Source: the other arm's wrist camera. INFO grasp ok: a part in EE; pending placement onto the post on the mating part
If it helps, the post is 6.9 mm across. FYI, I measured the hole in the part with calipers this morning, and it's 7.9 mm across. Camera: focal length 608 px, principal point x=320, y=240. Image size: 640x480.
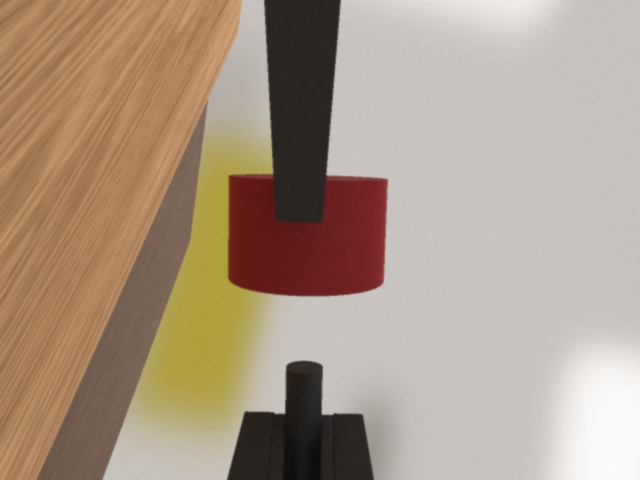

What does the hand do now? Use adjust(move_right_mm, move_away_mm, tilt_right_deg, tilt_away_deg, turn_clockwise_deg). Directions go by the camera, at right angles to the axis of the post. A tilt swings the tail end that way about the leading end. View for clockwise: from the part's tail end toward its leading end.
adjust(0.0, 0.0, 0, 0, 0)

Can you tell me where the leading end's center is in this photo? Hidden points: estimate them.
x=306, y=279

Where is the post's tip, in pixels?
x=304, y=366

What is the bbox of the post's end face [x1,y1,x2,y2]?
[285, 360, 322, 373]

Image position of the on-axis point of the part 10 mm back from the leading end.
x=307, y=224

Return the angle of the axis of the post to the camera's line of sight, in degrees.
70°

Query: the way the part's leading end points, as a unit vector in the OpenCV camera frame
[-0.02, 0.99, 0.14]

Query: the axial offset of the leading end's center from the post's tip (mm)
16.6 mm

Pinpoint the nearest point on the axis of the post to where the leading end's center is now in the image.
x=306, y=279

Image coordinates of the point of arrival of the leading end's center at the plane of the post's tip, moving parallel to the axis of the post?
x=304, y=366

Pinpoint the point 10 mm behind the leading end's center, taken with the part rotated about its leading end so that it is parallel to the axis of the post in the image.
x=307, y=224

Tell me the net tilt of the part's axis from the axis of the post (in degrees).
0°
